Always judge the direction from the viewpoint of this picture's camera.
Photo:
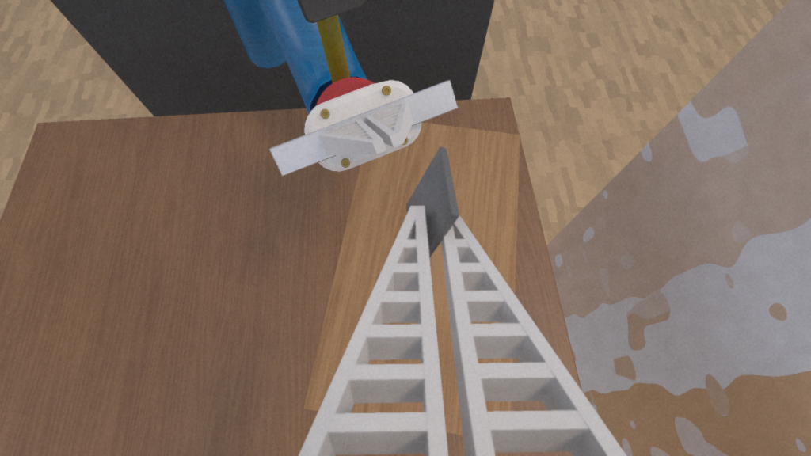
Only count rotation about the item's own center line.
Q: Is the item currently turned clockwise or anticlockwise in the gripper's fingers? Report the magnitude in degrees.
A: Clockwise, 24°

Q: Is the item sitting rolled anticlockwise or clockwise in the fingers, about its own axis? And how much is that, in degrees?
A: Clockwise, 24°
